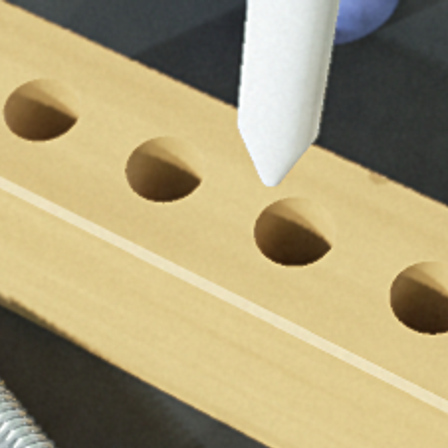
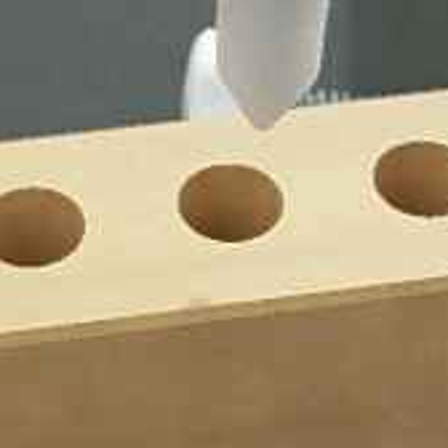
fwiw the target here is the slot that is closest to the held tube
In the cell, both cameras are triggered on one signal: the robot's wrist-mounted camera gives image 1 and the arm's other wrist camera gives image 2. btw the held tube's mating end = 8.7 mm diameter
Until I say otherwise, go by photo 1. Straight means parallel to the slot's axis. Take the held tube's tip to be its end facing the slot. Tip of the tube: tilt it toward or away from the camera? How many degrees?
Away, 8.8°

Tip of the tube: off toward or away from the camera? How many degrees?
Toward, 8.8°

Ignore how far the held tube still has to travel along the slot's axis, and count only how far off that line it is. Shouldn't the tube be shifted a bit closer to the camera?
Yes

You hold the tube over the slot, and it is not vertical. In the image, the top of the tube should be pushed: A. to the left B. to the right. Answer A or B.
A

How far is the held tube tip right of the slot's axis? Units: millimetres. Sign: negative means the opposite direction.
-3

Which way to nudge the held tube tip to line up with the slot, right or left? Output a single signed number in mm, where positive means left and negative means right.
-3
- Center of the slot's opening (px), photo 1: (294, 231)
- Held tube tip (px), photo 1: (271, 179)
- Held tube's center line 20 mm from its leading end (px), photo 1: (290, 29)
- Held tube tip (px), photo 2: (262, 120)
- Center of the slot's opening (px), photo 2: (230, 202)
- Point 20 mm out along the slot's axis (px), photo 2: (237, 19)
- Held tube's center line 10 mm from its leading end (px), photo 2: (269, 43)
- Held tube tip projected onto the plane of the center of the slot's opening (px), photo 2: (258, 195)
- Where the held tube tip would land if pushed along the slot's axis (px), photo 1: (273, 225)

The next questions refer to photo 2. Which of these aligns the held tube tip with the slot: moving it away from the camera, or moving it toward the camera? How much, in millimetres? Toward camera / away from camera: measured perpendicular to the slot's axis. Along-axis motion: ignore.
Toward, 1 mm
